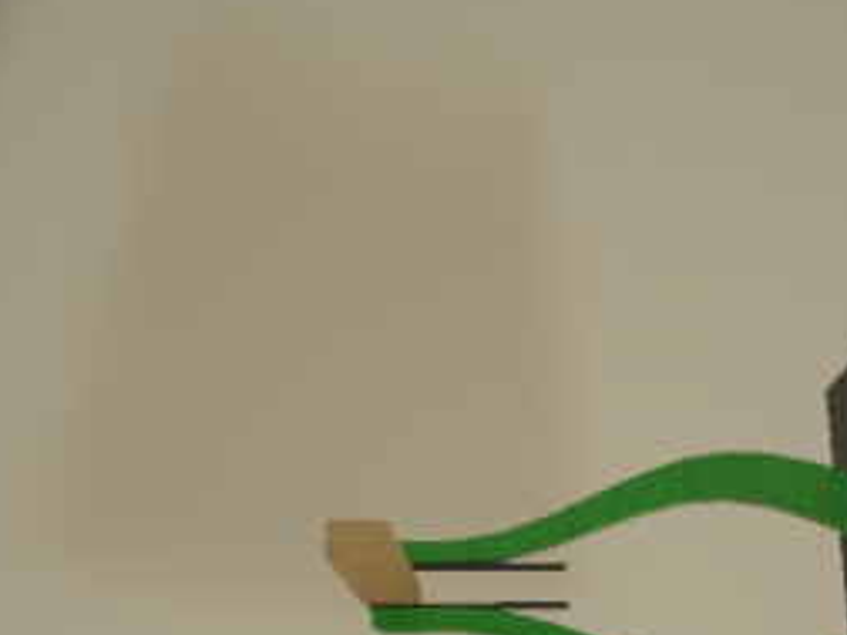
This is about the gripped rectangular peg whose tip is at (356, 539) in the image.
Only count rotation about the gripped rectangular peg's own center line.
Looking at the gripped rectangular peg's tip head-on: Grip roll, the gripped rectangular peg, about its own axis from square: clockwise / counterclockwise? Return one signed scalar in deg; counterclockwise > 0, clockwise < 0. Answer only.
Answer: -4
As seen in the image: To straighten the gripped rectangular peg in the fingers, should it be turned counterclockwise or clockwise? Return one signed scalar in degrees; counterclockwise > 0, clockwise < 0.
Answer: 4
